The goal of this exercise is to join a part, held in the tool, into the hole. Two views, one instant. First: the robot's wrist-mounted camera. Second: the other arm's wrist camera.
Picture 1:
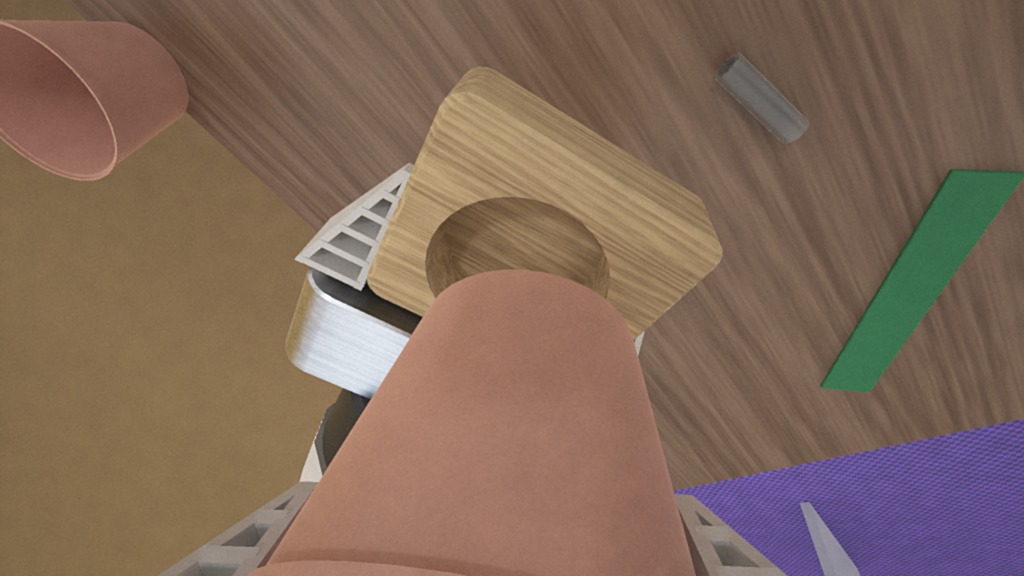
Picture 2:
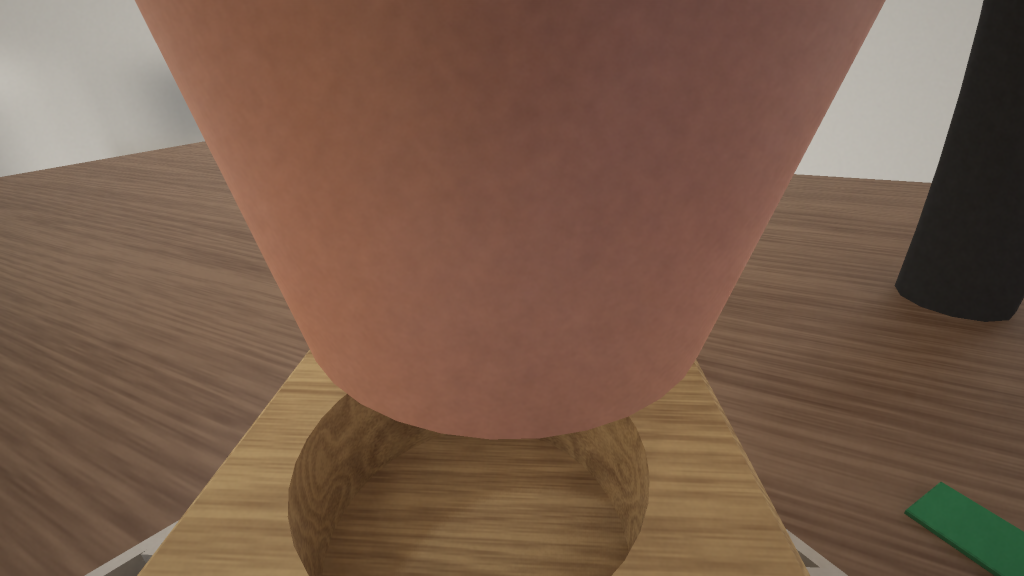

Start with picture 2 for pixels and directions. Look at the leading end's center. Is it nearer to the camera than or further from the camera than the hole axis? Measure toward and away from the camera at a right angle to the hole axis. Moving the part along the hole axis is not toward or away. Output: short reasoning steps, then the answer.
Picture 2: leading end at (506, 288), hole at (473, 445)
Picture 1: leading end at (526, 348), hole at (515, 280)
Let g be the gap along the axis, d the offset away from picture 2's camera, and s the offset to the right in picture 2
s ≈ 5.8 mm
In picture 2 it looks 21.1 mm out along the axis: 0.69 g + 0.73 d - 0.04 s = 21.1
In picture 1 it looks 16.9 mm out along the axis: 0.63 g - 0.76 d + 0.19 s = 16.9
Solving: g = 28.2 mm, d = 2.6 mm
Answer: further
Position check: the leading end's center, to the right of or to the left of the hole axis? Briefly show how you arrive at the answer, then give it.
Leading end at (506, 288), hole at (473, 445)
Gap along the axis ≈ 28.3 mm
Pushed straight in, it lands at (507, 432)
Its miss has a component of 34.0 px to the right
Scale that way ≈ 5.85 px/mm
Offset = 34.0 / 5.85 = 5.8 mm
Answer: right
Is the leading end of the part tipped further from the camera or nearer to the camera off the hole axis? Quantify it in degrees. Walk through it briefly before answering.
If it were straight, the part would be seen about 62° from end-on
It's seen about 58° from end-on
Its back end leans 62 - 58 = 4° nearer to the camera, so its leading end points further from the camera
Answer: 4° further
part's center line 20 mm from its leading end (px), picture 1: (515, 417)
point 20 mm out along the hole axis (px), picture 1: (506, 324)
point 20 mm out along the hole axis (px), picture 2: (468, 346)
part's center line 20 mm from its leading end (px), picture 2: (508, 149)
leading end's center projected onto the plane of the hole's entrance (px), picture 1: (535, 281)
